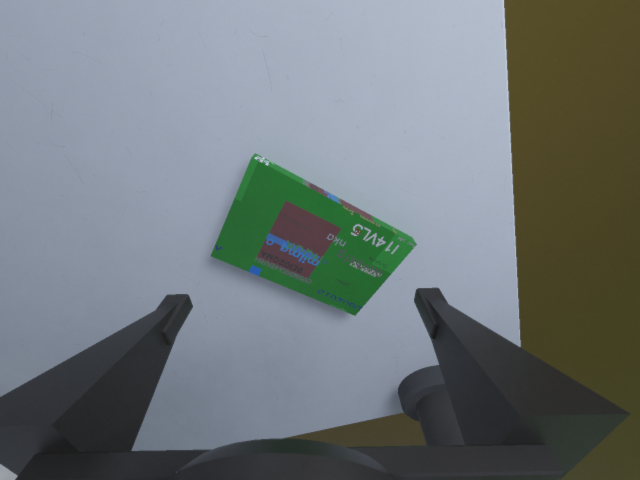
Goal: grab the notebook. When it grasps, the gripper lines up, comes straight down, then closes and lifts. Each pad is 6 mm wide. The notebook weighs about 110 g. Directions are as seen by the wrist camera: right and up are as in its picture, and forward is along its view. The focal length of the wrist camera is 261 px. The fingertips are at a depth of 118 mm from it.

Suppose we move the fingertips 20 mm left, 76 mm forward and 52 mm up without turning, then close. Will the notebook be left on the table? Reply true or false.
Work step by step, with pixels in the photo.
Open fingertips: [214, 206] and [349, 202]
Their height above the table: 4 mm
Way in: a finger hits the notebook at [352, 211].
Answer: true

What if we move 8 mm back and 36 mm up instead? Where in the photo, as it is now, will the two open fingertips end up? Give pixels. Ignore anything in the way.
[181, 219] and [421, 212]

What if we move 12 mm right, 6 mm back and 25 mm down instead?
[212, 363] and [448, 357]

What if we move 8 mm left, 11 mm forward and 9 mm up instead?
[185, 276] and [389, 271]

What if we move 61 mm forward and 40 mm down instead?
[235, 337] and [382, 334]

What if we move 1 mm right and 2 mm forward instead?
[195, 299] and [414, 293]

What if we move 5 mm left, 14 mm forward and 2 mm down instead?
[193, 298] and [393, 293]

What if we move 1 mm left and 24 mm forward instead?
[211, 290] and [396, 285]
